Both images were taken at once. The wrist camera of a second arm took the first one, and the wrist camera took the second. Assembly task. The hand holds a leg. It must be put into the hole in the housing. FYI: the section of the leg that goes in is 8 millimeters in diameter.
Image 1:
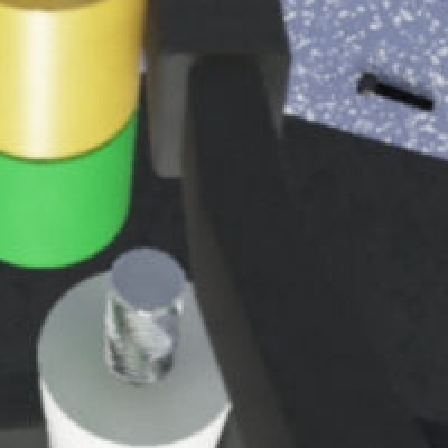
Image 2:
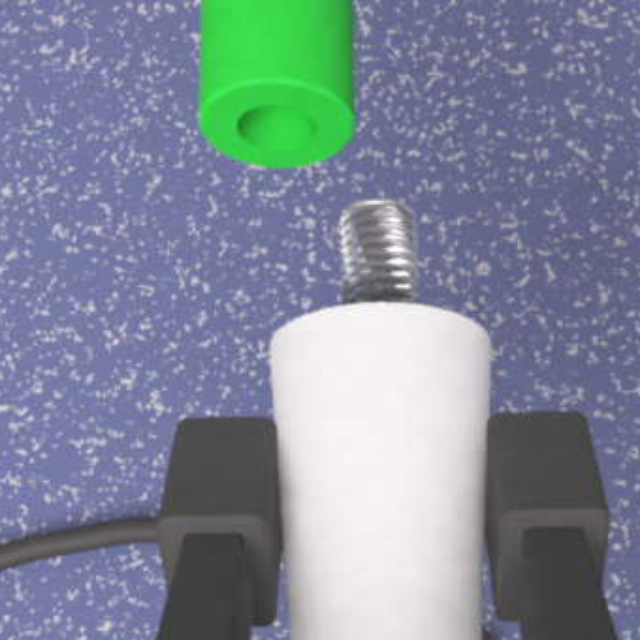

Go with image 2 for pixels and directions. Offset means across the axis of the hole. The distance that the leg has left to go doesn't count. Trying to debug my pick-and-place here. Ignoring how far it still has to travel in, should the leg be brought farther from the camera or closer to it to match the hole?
Farther

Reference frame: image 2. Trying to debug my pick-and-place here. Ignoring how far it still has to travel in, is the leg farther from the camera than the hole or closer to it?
Closer

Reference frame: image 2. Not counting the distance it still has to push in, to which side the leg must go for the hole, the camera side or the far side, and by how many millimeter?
To the far side, 2.8 mm.

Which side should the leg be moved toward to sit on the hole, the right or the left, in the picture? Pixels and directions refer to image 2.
left

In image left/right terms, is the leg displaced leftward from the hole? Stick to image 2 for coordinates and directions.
No

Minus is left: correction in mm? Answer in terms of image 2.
-10.6 mm
